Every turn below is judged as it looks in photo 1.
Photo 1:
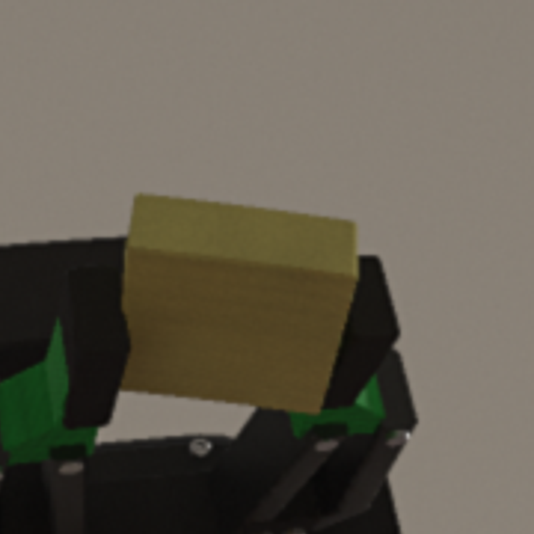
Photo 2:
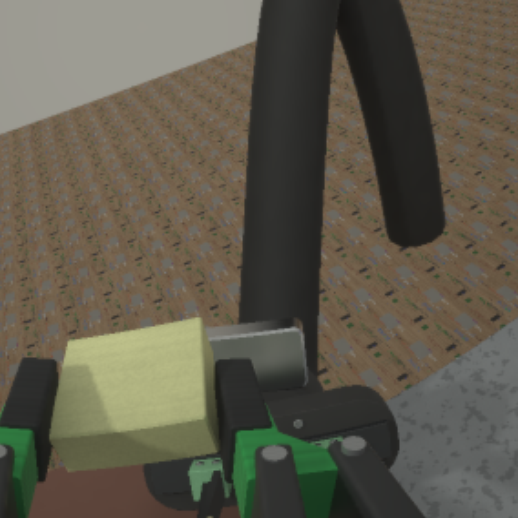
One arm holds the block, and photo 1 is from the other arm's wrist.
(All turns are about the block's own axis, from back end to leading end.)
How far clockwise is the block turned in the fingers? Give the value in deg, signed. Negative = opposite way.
16
